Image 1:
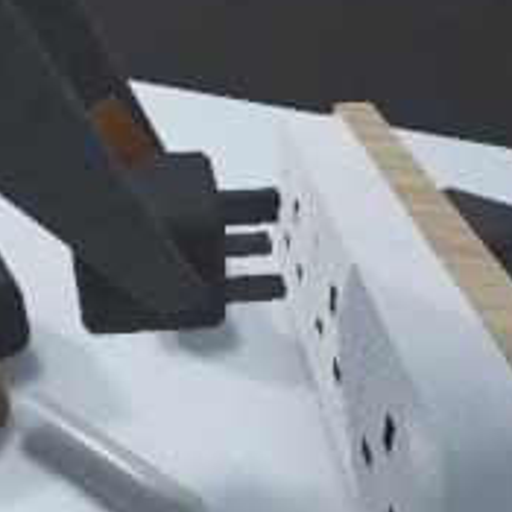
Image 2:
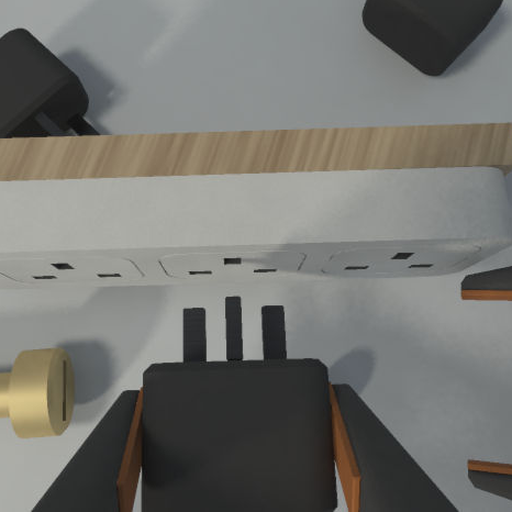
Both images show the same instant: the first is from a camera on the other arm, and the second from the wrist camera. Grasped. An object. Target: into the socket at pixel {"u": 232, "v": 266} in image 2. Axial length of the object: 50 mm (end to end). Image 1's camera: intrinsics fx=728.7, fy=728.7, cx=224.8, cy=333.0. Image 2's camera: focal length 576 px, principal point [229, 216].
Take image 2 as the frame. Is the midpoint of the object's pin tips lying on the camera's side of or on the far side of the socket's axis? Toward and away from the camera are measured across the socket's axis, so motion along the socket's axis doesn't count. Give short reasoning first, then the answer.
Image 2: leading end at [233, 302], socket at [232, 266]
Image 1: leading end at [278, 231], socket at [330, 322]
Let g be the gap along the axis, d the offset away from image 2's camera, and s the offset to the right in image 2
s ≈ -0.2 mm
In image 2 it looks 9.7 mm out along the axis: 0.98 g + 0.2 d = 9.7
In image 1 it looks -24.1 mm across the axis (down is positive): 0.8 d + 0.6 s = -24.1
Solving: g = 16.0 mm, d = -30.0 mm
Answer: Camera's side

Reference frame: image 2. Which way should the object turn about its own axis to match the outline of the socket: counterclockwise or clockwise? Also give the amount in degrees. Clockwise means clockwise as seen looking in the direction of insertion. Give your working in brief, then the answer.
Across its leading end, its midline runs from [180, 304] to [286, 301]
Matched to the socket, that would run from [180, 304] to [286, 301]
So it's rolled about 0°
Answer: 0°

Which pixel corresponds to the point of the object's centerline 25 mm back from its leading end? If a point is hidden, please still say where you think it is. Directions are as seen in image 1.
[180, 237]

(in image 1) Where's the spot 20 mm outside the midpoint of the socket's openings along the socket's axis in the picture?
[260, 327]

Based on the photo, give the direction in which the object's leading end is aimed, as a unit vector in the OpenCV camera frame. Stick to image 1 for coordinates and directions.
[0.99, -0.07, 0.09]

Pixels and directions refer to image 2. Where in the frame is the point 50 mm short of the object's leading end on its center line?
[239, 509]

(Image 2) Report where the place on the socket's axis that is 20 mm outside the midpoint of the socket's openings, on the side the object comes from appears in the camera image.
[234, 328]

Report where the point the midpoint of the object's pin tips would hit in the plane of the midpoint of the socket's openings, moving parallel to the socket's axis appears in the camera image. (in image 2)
[231, 244]

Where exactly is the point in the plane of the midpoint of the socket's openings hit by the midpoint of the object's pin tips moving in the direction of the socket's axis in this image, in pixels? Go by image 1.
[339, 227]
